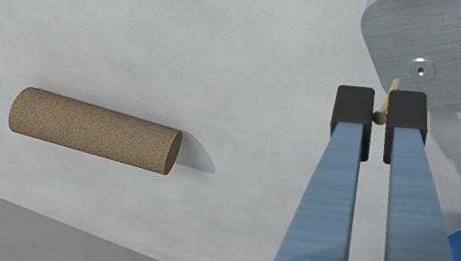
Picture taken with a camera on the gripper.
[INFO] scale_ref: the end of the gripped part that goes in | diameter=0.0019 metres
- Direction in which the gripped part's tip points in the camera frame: [0.26, -0.48, 0.84]
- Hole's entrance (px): (420, 71)
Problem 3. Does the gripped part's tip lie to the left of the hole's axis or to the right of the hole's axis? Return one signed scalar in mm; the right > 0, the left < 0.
-7
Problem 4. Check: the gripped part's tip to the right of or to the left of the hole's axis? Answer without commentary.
Left
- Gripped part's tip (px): (398, 78)
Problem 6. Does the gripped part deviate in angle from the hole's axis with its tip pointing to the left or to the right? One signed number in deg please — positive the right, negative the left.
5
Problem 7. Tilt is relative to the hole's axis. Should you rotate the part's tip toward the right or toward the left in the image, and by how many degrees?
Toward the left, 5°
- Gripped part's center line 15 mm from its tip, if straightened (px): (391, 110)
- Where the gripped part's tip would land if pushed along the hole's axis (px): (402, 57)
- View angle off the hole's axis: 41°
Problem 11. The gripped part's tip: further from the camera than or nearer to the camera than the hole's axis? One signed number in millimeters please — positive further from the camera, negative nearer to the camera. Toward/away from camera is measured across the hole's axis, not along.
-5
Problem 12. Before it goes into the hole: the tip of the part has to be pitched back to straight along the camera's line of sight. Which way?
Toward the lens
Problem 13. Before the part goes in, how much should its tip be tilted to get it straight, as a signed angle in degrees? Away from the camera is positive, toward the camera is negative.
-16°
